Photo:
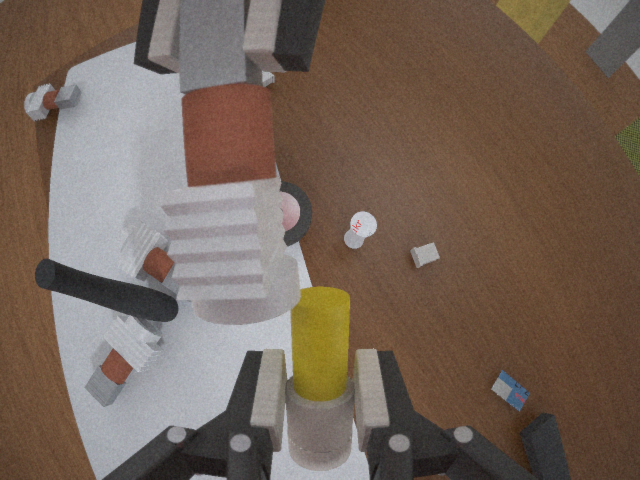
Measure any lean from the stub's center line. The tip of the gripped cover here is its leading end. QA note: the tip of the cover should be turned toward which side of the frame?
Left
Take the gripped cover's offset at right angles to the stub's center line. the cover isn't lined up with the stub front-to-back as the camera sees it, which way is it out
forward, toward the camera
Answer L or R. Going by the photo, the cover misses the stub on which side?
L
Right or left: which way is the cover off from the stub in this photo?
It's off to the left.
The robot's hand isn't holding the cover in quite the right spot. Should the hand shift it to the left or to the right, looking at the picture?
It should shift it to the right.
